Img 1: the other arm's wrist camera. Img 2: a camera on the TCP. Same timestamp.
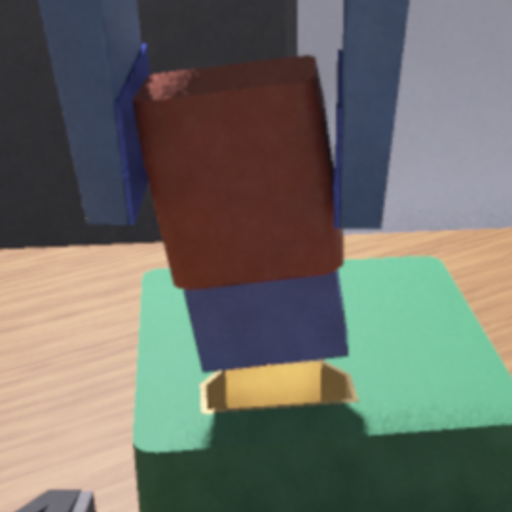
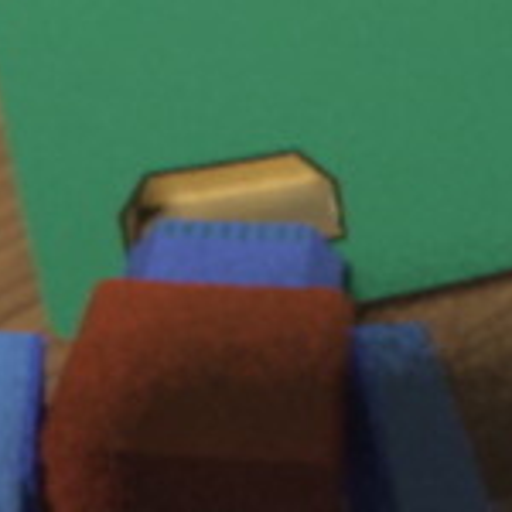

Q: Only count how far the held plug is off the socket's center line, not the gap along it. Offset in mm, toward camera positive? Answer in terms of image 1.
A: 2.2 mm
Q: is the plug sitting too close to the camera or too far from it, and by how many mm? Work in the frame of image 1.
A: too close to the camera, 2.2 mm
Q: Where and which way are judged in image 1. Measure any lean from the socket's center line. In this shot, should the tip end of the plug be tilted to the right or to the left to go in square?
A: It should be tilted to the left.
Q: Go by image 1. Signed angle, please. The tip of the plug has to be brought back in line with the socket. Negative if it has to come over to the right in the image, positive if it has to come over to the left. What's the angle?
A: 9°
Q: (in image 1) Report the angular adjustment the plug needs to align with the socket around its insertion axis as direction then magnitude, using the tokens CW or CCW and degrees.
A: CCW 9
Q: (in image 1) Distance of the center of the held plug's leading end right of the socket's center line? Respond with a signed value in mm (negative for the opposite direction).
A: 0.1
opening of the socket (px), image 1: (277, 384)
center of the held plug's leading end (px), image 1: (277, 346)
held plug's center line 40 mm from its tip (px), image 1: (229, 95)
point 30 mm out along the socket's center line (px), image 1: (276, 211)
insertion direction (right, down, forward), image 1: [-0.03, 0.90, 0.44]
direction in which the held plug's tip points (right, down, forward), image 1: [0.12, 0.88, 0.45]
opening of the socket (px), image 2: (230, 210)
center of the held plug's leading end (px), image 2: (236, 263)
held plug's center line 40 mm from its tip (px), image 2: (187, 497)
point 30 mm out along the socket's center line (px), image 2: (248, 356)
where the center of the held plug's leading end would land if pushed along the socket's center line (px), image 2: (231, 227)
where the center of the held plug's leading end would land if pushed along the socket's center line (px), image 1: (277, 392)
